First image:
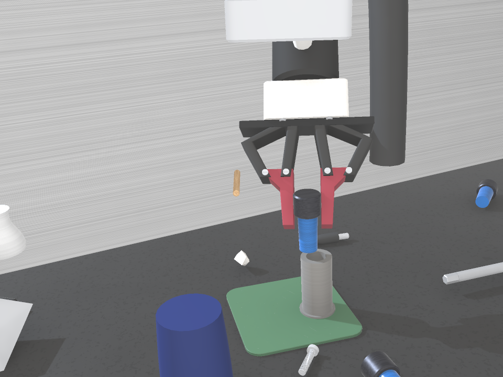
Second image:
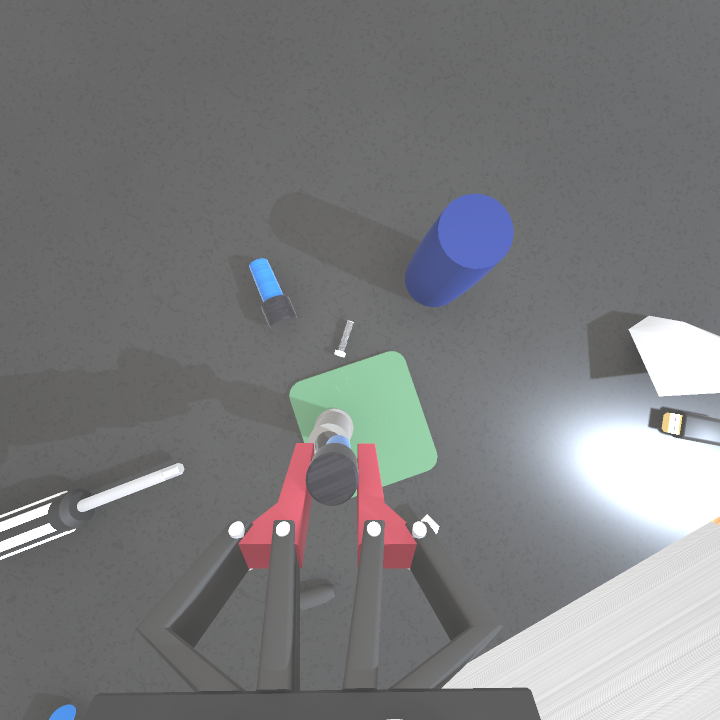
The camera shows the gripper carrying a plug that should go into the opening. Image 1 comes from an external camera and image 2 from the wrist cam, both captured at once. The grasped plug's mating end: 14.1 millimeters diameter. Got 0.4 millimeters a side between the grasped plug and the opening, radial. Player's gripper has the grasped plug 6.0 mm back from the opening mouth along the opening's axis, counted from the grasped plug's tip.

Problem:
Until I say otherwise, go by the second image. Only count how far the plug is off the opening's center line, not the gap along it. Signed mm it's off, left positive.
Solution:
-5.3 mm
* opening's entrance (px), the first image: (316, 256)
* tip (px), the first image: (308, 248)
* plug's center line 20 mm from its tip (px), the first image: (307, 224)
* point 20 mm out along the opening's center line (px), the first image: (315, 231)
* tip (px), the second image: (338, 447)
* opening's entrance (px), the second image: (328, 444)
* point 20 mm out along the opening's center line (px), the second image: (325, 456)
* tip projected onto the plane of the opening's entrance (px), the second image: (338, 444)
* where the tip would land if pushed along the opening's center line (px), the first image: (308, 256)
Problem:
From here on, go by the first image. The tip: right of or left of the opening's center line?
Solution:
left
